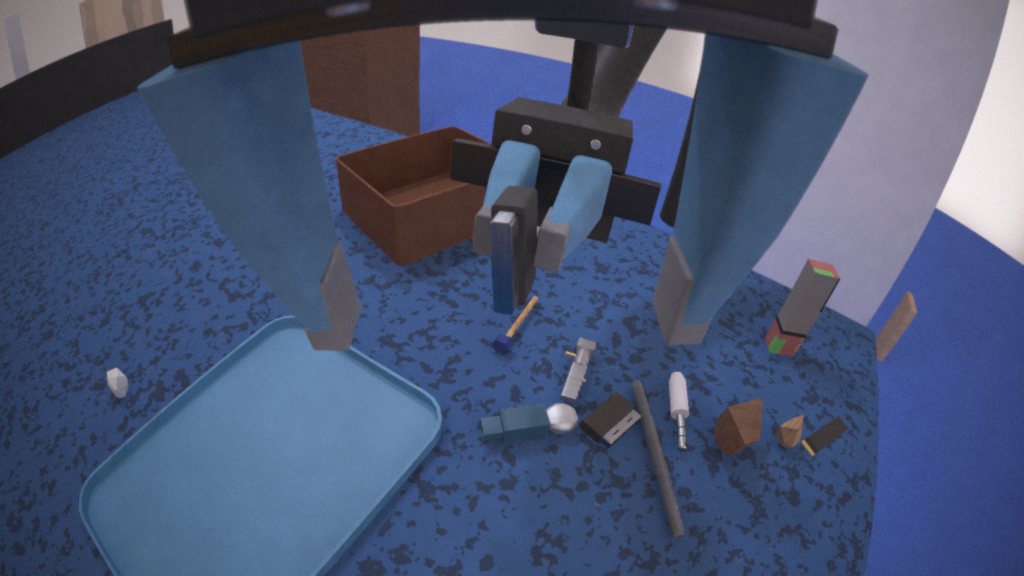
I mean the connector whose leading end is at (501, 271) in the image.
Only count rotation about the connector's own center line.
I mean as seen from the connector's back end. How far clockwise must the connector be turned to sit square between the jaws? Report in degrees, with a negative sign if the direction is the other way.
-8
